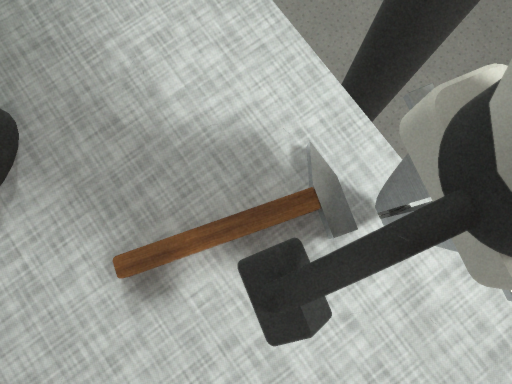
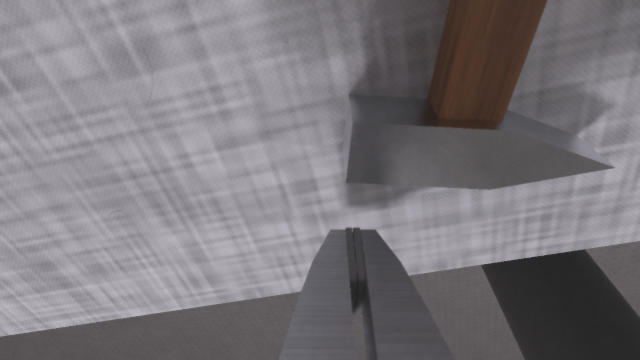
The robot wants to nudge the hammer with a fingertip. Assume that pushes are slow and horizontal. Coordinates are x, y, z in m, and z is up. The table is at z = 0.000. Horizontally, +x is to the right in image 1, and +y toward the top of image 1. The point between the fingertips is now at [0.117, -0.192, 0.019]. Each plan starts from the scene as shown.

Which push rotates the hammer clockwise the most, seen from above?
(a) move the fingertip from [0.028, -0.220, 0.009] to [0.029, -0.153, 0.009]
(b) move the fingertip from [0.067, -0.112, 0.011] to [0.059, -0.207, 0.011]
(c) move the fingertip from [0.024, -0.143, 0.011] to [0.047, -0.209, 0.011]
(a)

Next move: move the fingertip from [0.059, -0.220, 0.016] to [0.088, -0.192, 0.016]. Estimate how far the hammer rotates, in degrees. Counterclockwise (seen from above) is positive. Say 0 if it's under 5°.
36

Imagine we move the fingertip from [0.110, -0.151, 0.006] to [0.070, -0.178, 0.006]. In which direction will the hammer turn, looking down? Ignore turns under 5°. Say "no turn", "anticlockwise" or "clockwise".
no turn

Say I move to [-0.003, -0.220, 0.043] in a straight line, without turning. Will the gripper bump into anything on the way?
No.

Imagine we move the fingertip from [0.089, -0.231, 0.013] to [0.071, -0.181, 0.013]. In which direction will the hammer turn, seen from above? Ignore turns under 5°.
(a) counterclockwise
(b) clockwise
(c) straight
a

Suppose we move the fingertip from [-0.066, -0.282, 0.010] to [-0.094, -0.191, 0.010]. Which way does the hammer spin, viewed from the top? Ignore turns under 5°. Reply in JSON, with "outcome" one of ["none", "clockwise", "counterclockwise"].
{"outcome": "clockwise"}

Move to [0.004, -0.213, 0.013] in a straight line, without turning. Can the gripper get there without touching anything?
No

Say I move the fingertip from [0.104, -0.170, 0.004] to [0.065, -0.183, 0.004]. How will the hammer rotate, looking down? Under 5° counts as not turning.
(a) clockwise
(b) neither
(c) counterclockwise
b

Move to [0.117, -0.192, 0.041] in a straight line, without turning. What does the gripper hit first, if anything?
Nothing
